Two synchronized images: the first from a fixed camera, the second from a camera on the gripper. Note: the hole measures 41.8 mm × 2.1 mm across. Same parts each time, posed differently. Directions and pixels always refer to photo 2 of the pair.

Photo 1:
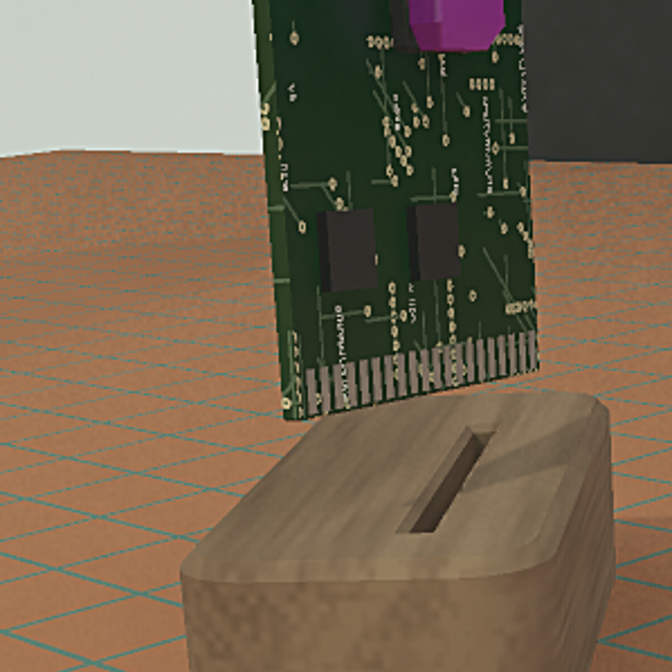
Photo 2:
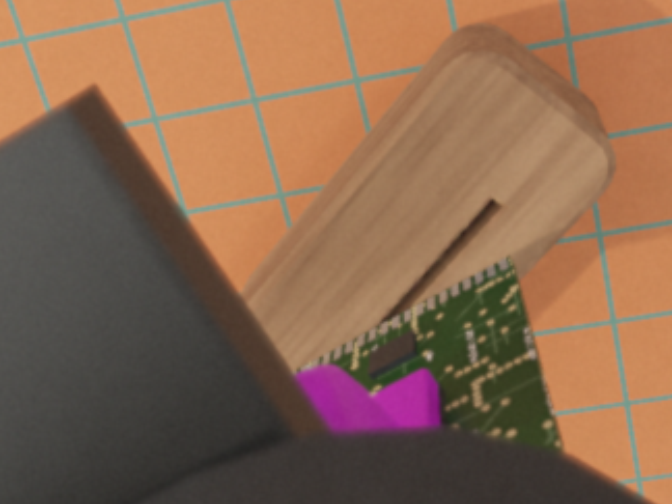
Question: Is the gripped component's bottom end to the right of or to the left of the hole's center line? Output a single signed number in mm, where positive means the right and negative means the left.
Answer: -2.7

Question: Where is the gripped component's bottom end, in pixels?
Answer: [390, 324]

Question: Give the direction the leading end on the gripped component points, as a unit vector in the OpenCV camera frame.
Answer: [0.00, -0.28, 0.96]

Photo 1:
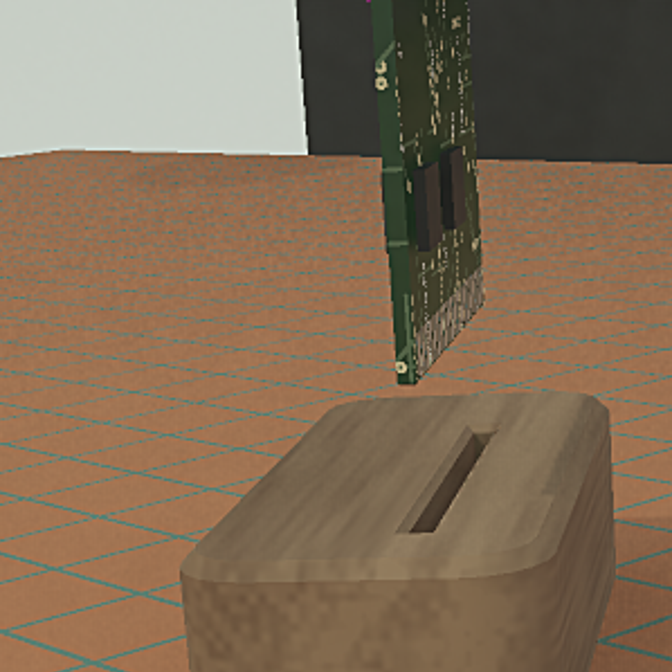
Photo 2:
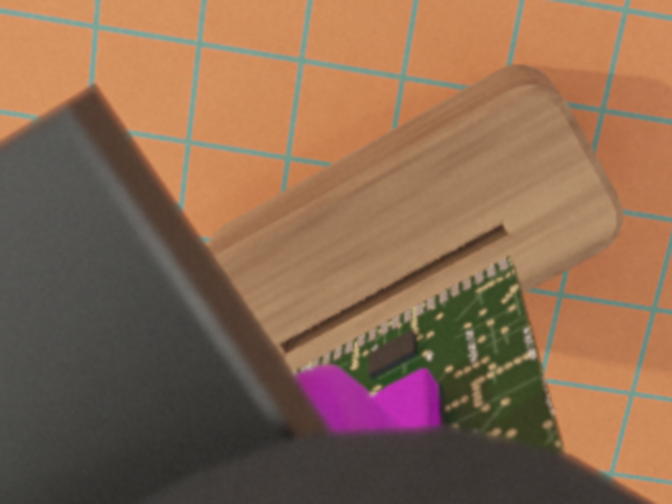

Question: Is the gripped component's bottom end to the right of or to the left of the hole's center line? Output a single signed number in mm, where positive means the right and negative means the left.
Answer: 0.0

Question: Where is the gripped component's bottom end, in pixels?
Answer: [390, 324]

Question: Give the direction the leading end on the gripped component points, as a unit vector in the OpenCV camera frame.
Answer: [0.00, -0.28, 0.96]

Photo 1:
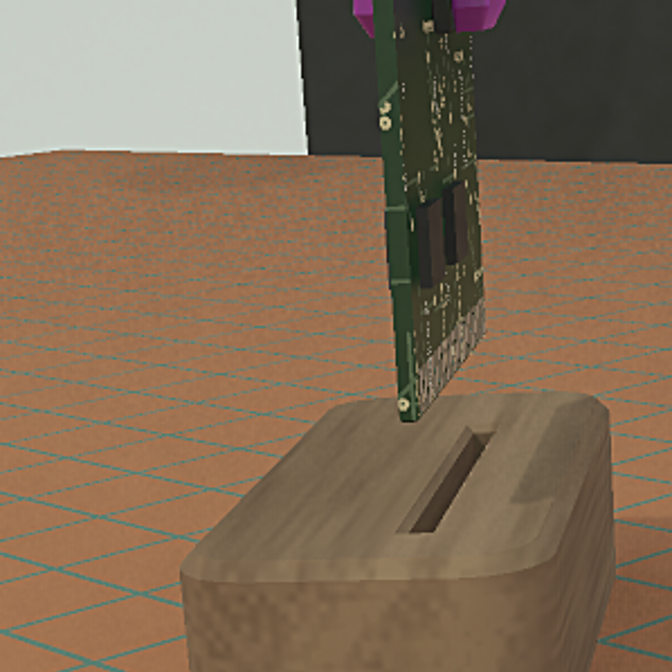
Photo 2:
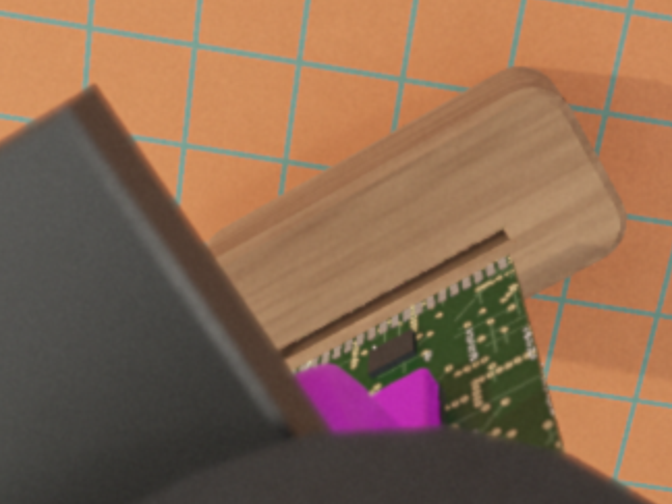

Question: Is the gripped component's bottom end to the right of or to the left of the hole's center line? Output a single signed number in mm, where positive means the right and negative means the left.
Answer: 0.0

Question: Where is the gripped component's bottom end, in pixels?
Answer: [390, 322]

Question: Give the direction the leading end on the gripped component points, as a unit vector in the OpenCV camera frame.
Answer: [0.00, -0.29, 0.96]

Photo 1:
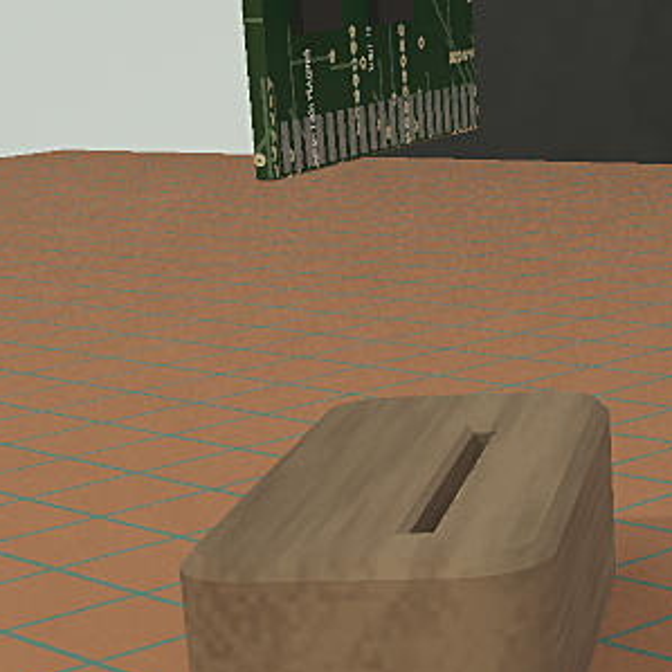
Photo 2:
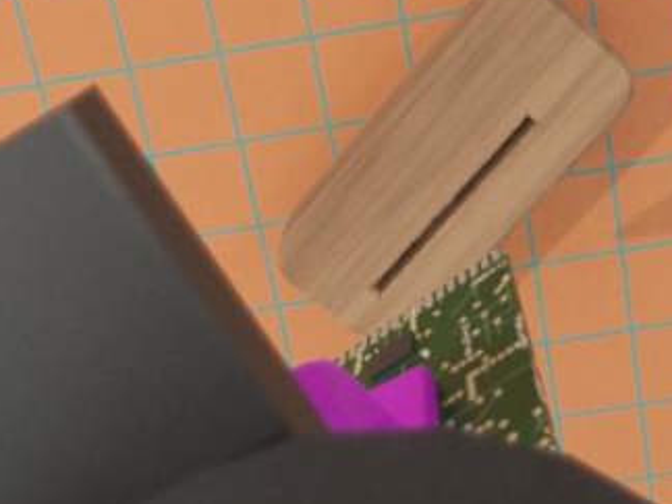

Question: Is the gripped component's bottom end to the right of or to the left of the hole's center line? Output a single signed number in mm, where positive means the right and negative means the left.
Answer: -10.7

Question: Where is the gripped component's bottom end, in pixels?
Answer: [391, 325]

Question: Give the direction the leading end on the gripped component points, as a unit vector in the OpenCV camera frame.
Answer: [0.00, -0.28, 0.96]

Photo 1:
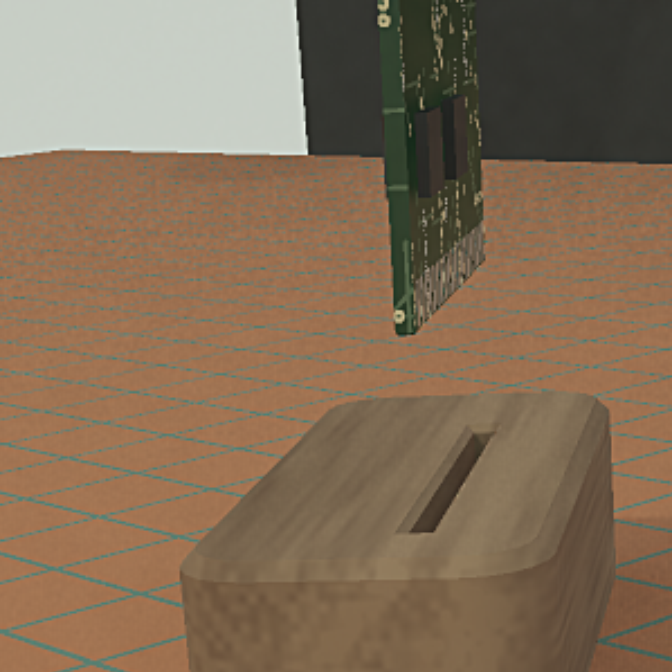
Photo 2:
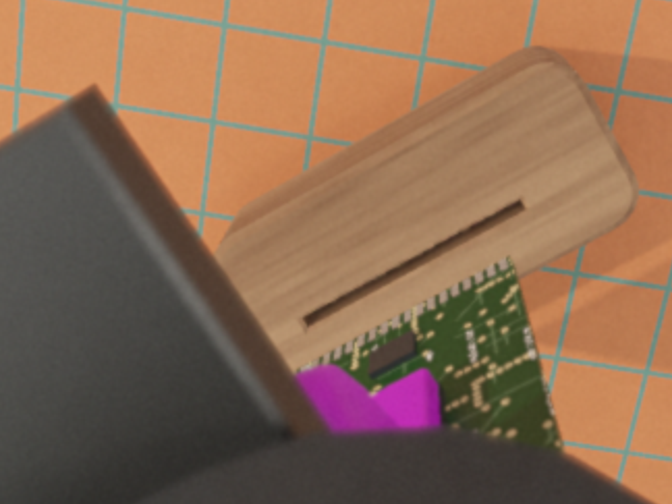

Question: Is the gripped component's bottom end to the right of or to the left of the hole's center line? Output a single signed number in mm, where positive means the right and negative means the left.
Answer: -3.0

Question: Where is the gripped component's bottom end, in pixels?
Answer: [390, 324]

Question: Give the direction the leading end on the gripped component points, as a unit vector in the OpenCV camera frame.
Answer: [0.00, -0.28, 0.96]
